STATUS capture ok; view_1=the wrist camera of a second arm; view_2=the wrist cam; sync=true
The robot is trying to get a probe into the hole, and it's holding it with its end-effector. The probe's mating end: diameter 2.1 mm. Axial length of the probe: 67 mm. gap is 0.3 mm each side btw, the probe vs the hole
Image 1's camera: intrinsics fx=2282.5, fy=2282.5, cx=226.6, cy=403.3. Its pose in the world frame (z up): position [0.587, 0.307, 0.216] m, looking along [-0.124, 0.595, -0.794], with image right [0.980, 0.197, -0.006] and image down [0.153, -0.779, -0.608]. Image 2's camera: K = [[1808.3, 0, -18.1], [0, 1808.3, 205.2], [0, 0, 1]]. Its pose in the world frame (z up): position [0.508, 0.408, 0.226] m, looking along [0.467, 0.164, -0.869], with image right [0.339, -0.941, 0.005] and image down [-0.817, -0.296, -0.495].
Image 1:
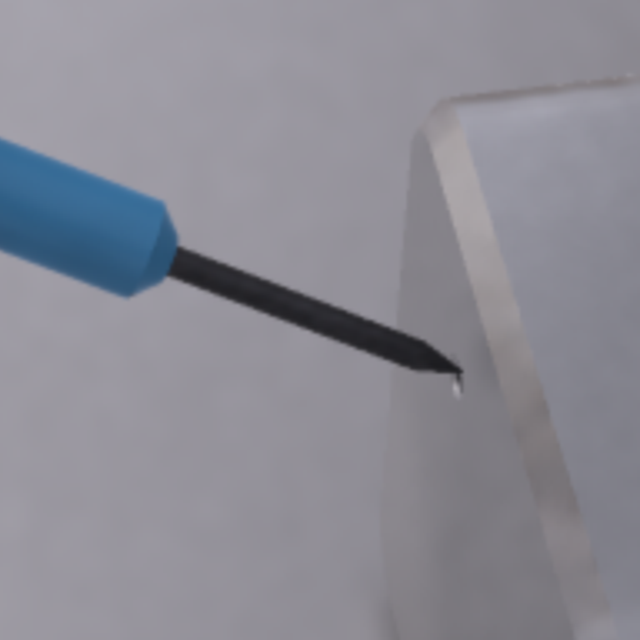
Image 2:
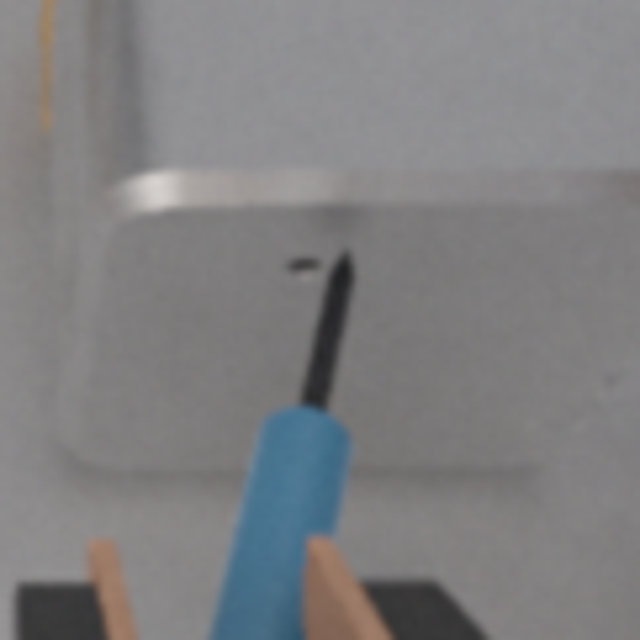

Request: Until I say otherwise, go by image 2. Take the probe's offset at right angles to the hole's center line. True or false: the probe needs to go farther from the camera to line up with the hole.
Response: True

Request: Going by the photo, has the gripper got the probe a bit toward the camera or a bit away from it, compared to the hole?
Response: A bit toward the camera, 3 mm.

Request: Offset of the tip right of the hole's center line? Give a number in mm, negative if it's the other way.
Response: 4

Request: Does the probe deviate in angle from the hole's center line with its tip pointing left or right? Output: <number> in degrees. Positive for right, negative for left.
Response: 12.0

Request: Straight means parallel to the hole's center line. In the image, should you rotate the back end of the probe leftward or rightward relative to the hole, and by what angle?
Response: Rightward, 12.0°

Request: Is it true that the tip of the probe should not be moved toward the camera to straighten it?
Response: No

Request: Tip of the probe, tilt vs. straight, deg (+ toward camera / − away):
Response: -25.7°

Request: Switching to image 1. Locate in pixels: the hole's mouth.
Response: [456, 376]

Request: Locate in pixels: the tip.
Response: [461, 372]

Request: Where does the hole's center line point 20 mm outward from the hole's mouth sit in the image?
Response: [169, 414]

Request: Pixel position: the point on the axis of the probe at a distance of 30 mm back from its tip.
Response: [42, 210]

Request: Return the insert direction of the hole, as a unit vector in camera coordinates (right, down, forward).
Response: [0.99, -0.13, 0.09]

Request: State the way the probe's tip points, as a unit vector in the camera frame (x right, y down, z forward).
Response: [0.92, 0.34, 0.19]

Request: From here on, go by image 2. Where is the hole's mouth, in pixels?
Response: [304, 268]

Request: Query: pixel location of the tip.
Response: [347, 250]

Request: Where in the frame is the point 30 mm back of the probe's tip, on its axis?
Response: [290, 512]

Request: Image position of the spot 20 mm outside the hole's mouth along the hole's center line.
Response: [329, 494]

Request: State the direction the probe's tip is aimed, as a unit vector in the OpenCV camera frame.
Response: [0.29, -0.59, 0.76]

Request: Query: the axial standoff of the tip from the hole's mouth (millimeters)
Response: 1 mm

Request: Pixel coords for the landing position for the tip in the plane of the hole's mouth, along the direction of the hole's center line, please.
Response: [346, 244]

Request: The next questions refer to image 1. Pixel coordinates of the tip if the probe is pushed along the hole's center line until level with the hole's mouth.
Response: [470, 371]

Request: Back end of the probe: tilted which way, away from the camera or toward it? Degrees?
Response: Toward the camera, 7.4°

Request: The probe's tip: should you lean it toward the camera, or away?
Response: toward

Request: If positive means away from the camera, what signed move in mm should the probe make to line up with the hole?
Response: +5 mm

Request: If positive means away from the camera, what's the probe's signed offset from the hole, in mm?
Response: -5 mm
